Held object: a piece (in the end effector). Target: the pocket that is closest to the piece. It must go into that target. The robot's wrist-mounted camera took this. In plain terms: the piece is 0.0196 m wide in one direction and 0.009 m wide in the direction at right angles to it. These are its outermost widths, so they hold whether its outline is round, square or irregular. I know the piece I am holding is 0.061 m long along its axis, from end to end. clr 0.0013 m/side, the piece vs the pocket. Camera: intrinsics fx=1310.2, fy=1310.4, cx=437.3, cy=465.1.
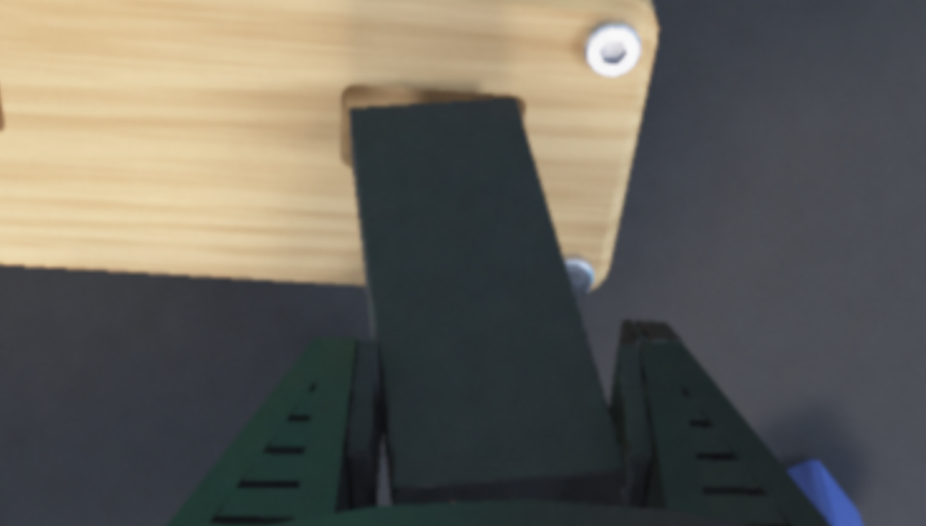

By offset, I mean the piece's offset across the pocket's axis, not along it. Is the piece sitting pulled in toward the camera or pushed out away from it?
Pulled in toward the camera, 2.6 mm.
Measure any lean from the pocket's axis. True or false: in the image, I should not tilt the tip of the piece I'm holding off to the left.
True
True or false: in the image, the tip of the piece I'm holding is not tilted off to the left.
False
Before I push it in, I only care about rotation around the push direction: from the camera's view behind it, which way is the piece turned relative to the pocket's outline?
Counterclockwise
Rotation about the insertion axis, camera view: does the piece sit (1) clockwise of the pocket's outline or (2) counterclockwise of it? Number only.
2
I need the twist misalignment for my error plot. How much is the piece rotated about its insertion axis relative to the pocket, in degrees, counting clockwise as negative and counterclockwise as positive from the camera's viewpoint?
5°
